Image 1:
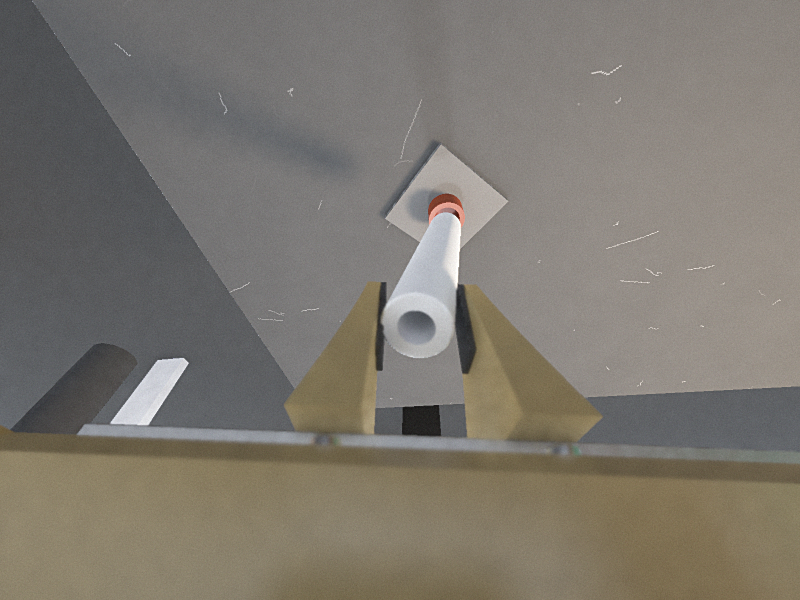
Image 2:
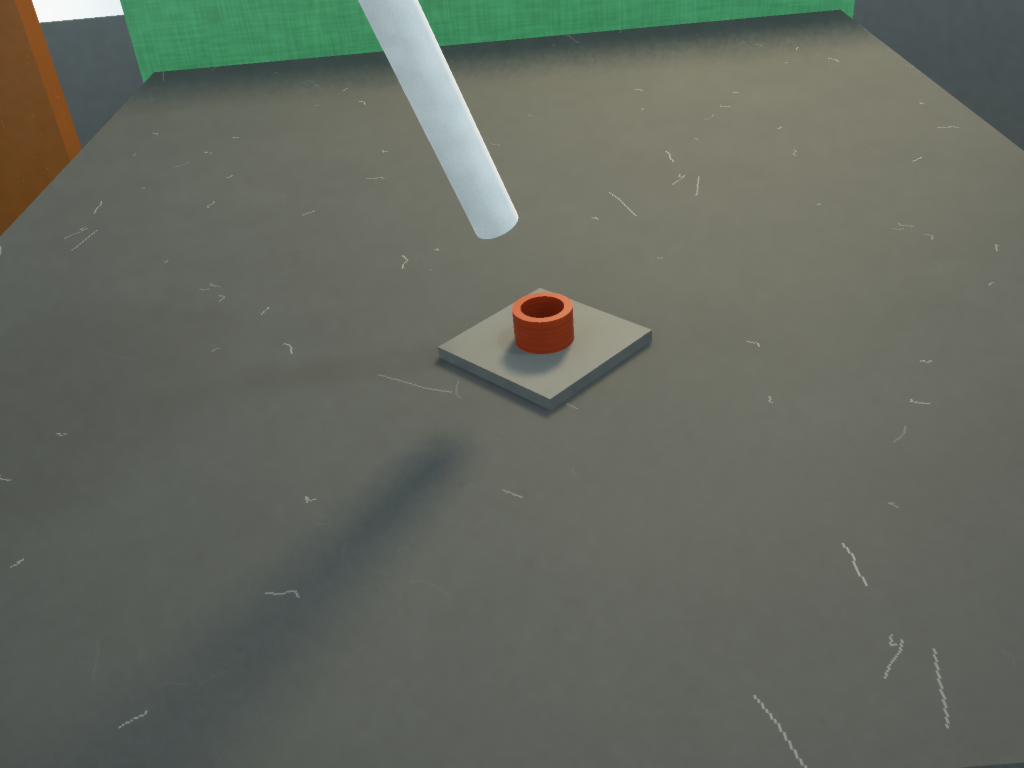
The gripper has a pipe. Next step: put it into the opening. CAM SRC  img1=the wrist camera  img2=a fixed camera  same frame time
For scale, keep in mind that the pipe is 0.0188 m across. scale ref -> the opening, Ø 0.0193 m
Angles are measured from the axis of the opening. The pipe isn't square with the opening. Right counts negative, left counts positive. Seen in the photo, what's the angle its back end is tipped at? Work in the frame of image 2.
18°
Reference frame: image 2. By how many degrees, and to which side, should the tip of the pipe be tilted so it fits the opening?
18° to the left
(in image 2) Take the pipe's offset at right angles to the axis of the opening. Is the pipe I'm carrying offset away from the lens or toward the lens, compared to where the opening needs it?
It's offset toward the lens.
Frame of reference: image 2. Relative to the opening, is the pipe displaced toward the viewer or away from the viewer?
Toward the viewer
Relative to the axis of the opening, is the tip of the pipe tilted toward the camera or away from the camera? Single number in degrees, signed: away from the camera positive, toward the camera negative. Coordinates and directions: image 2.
7
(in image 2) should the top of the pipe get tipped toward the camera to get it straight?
no
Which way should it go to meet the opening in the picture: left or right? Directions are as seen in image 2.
Right
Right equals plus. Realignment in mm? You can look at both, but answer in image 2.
16.1 mm
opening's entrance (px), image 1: [446, 219]
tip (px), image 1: [445, 228]
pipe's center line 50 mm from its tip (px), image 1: [439, 249]
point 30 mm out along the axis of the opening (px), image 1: [450, 240]
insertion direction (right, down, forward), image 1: [0.05, -0.67, 0.74]
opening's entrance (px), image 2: [542, 306]
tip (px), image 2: [497, 224]
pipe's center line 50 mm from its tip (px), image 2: [446, 120]
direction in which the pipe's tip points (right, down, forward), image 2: [0.38, 0.70, 0.61]
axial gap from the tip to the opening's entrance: 42.3 mm
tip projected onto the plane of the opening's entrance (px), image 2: [505, 314]
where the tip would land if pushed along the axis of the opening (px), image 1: [440, 199]
